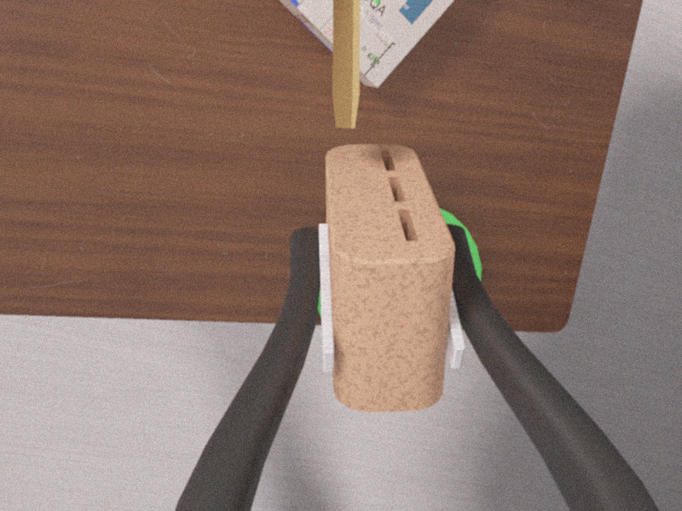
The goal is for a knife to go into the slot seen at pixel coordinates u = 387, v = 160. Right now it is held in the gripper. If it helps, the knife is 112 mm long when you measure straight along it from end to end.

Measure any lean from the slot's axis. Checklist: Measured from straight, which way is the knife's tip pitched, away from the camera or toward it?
The tip is pitched 16° toward the camera.
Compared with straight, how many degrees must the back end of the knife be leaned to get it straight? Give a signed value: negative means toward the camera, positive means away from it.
-16°
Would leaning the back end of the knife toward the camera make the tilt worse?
No
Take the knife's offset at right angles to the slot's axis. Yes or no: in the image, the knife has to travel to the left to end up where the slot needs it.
No
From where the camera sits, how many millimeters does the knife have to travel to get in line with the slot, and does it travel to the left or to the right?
11 mm, to the right
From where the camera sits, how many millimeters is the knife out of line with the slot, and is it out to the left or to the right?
11 mm, to the left
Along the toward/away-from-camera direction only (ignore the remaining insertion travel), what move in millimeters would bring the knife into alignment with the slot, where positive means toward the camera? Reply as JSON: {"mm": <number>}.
{"mm": -10}
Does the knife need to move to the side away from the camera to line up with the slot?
Yes
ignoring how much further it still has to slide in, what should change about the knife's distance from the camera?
make it farther
